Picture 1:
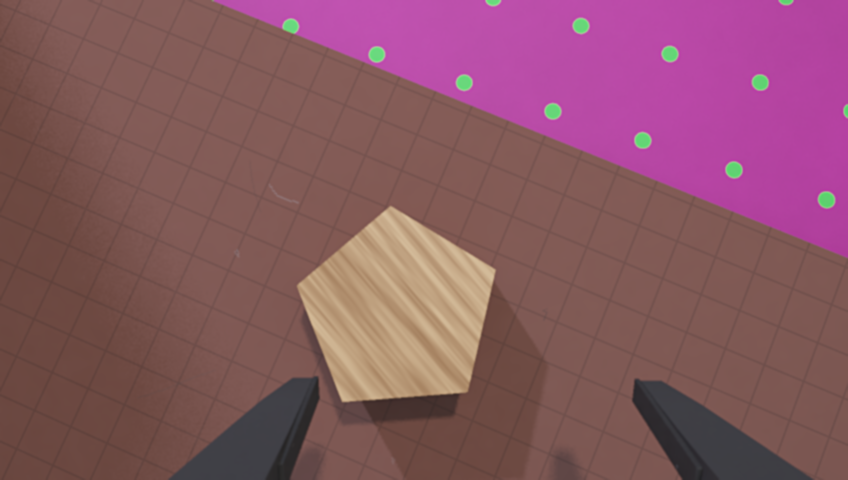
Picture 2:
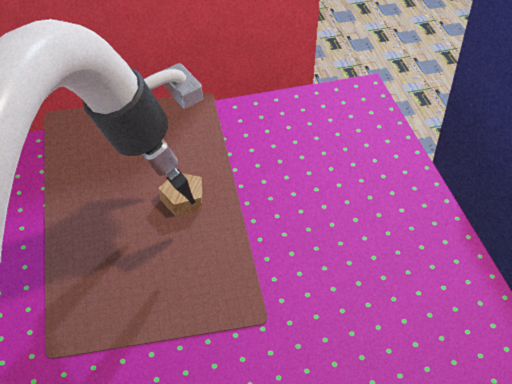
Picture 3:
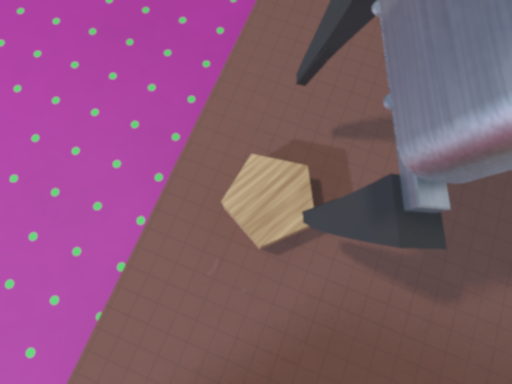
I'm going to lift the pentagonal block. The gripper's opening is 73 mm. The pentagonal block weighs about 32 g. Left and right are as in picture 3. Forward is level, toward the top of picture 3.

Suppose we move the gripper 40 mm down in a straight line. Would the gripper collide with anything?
Yes.
